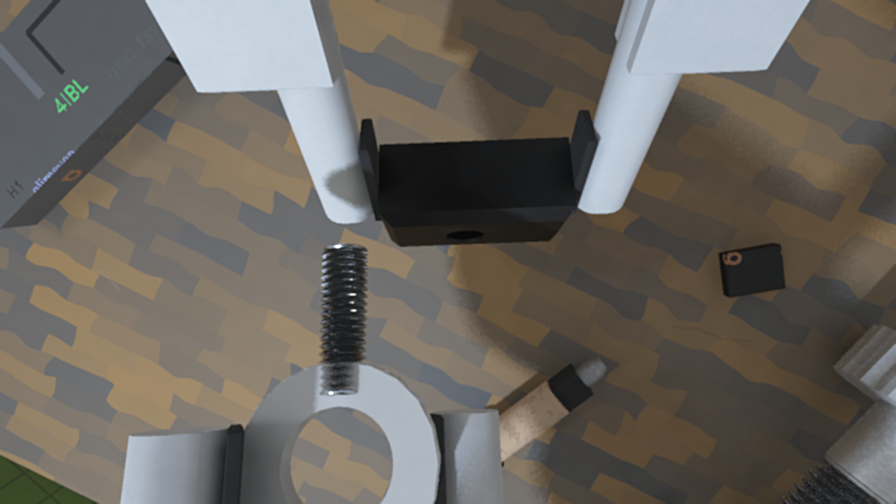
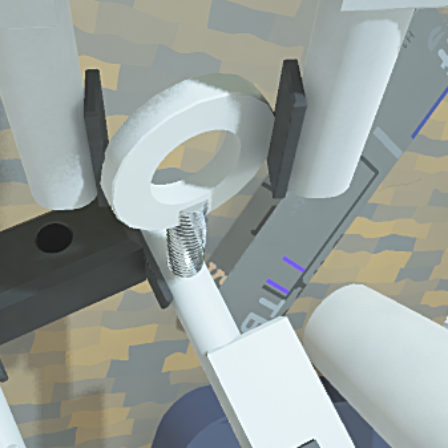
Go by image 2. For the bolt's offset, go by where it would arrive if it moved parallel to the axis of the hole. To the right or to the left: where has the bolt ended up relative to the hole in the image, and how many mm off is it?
To the right, 28.5 mm
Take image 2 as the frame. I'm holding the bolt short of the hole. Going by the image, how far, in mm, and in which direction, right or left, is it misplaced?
28.5 mm, right
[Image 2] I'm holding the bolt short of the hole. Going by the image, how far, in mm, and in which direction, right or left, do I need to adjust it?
28.5 mm, left
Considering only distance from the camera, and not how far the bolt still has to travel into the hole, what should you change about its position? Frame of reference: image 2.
Move it farther from the camera
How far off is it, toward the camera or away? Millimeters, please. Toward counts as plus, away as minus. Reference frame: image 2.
+18.2 mm
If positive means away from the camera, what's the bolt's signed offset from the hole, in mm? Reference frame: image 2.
-18.2 mm
